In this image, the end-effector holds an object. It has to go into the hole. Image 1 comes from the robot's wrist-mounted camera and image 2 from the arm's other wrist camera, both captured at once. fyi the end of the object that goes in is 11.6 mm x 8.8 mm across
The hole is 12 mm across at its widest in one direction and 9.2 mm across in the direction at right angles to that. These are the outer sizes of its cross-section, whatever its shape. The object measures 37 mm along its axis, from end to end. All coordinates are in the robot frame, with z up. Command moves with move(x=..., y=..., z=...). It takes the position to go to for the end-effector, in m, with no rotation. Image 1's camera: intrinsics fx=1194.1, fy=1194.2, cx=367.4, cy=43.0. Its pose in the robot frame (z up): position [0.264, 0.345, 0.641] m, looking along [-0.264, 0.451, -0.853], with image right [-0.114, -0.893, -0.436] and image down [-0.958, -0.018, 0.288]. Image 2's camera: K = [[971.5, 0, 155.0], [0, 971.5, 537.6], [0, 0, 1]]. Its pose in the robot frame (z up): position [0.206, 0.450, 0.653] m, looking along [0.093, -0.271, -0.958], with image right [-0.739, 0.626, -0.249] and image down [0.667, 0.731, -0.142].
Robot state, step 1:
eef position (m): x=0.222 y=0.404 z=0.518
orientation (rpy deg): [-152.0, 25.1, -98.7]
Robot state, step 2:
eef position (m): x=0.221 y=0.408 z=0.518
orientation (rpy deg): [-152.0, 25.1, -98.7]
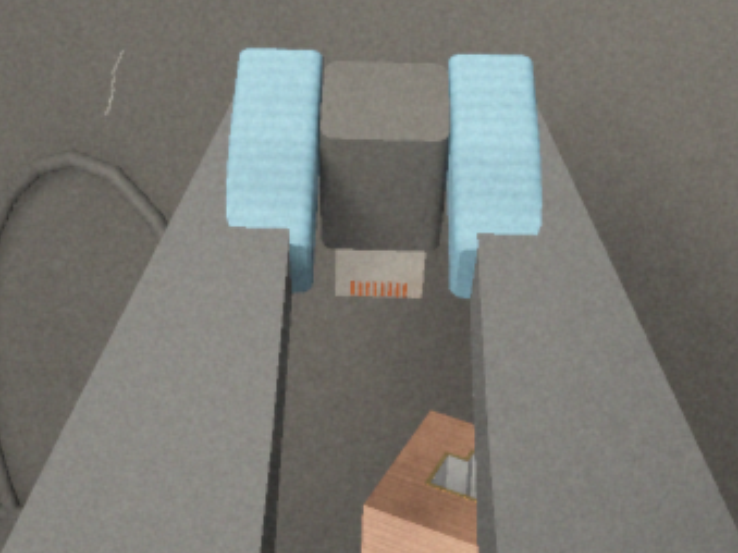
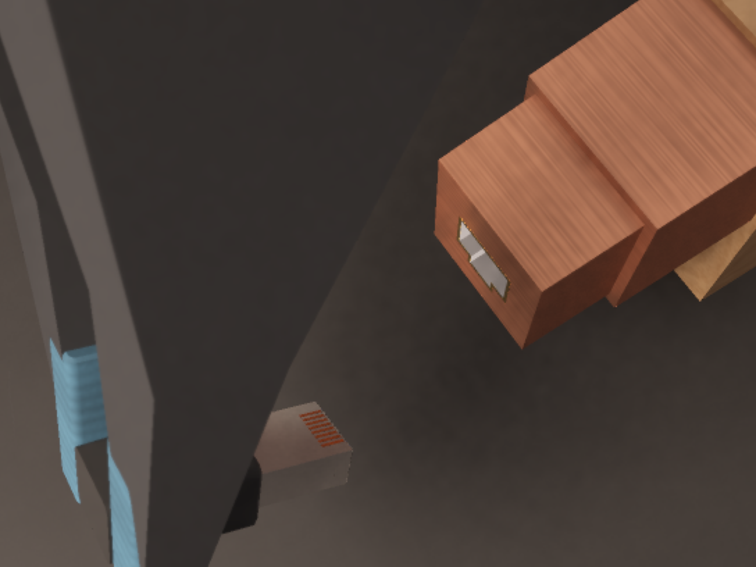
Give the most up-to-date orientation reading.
[-152.0, 25.1, -98.7]
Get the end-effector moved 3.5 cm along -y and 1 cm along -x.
move(x=0.211, y=0.373, z=0.518)
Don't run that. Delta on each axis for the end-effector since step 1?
x=-0.001 y=0.004 z=0.000
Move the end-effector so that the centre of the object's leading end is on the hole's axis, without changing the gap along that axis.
move(x=0.219, y=0.395, z=0.510)
